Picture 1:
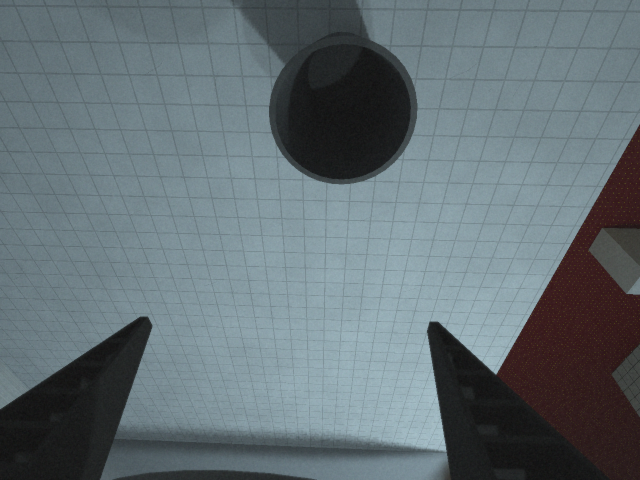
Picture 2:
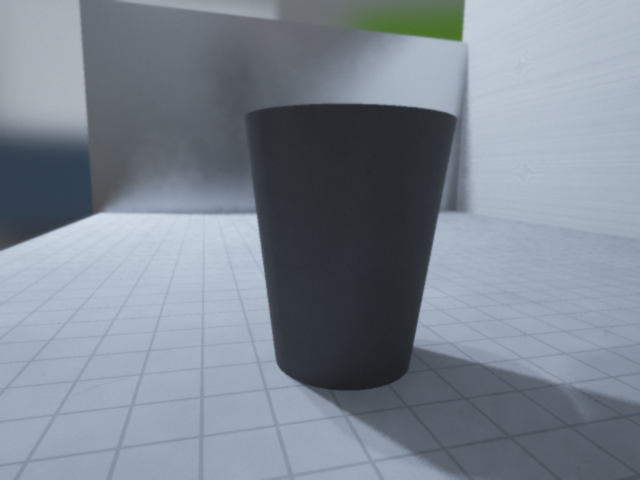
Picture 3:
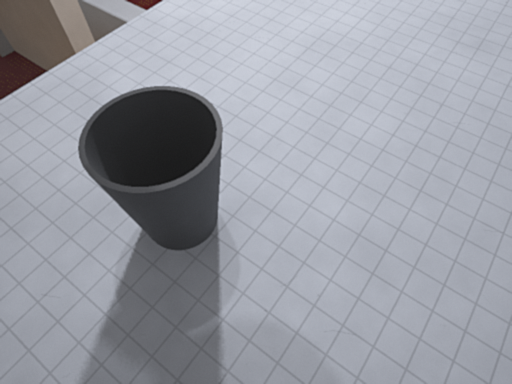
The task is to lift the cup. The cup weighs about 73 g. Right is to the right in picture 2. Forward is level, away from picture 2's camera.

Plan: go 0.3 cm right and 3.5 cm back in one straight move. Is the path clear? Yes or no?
Yes
